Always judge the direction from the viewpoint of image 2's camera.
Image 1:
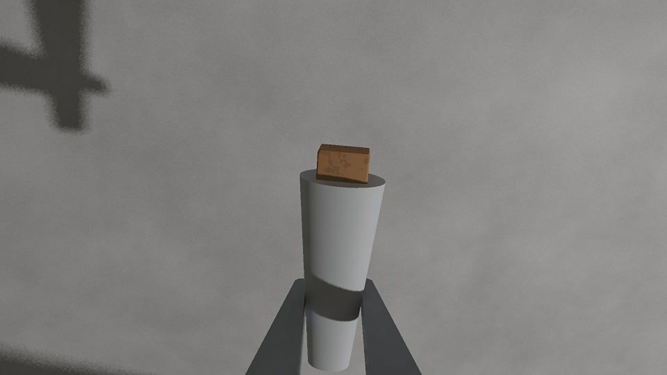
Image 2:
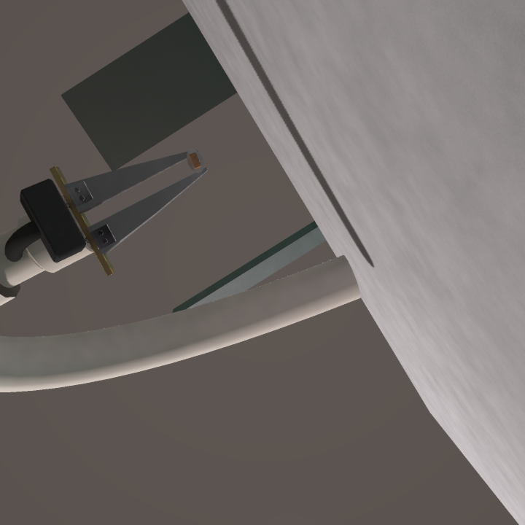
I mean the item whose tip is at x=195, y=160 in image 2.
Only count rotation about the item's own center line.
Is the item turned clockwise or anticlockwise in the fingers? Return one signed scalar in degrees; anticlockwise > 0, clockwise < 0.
-5
